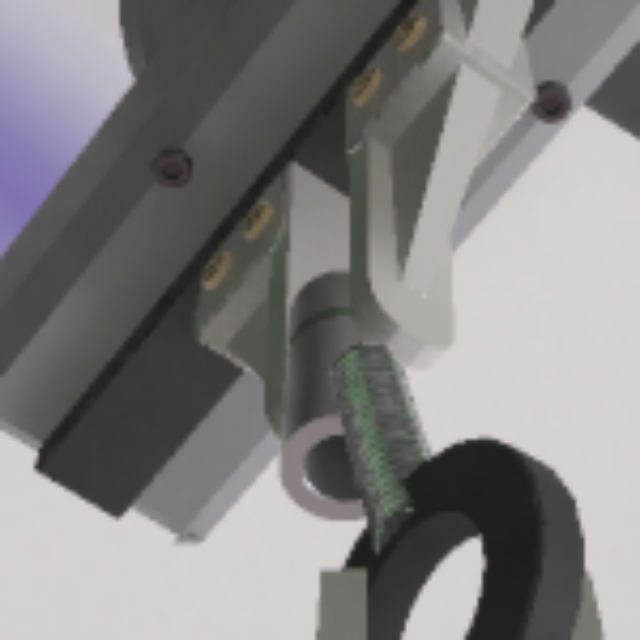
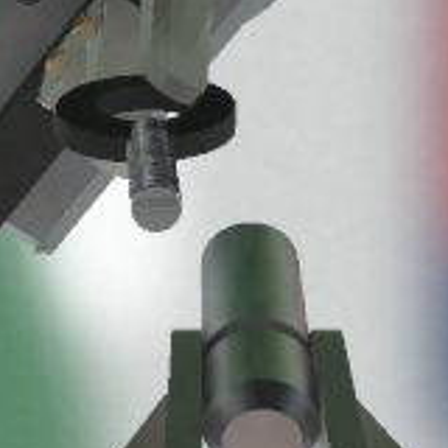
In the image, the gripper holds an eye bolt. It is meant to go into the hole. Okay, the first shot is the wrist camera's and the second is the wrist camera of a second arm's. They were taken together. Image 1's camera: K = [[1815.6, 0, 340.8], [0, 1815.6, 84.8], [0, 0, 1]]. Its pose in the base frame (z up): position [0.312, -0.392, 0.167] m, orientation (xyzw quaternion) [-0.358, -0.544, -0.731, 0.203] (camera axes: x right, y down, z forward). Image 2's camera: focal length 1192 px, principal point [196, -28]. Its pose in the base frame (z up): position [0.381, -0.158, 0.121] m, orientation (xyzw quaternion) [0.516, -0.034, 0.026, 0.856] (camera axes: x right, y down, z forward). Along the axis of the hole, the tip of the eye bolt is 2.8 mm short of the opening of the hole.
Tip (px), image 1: [366, 372]
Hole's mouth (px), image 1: [342, 468]
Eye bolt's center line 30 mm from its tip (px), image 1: [440, 623]
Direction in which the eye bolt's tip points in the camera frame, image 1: [-0.15, -0.41, 0.90]
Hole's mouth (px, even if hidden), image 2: [249, 263]
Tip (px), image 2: [156, 209]
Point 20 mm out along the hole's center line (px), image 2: [243, 168]
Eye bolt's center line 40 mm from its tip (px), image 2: [142, 89]
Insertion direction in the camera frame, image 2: [0.00, 0.37, -0.93]
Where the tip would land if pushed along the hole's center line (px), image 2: [155, 223]
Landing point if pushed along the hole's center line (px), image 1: [366, 353]

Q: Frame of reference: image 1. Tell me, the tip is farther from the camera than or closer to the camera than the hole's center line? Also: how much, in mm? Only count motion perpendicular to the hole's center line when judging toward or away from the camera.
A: Closer, 11.3 mm

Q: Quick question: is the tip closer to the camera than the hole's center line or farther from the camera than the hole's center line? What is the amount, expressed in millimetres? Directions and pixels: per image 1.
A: Closer, 11.3 mm

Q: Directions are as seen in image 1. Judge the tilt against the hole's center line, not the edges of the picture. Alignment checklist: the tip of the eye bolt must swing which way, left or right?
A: right

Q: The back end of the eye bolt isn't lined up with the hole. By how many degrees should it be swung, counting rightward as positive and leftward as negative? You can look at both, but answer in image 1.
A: -9°

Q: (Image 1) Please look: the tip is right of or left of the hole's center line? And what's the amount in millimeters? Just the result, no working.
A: Right, 1.9 mm

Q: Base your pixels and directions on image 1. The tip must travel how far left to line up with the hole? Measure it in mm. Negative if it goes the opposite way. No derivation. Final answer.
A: 1.9

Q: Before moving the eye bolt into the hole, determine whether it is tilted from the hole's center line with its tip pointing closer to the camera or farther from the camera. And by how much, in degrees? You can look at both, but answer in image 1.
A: Closer, 1 degree

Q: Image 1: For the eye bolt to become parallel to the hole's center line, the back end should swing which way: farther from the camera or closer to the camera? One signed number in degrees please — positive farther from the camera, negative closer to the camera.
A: -1
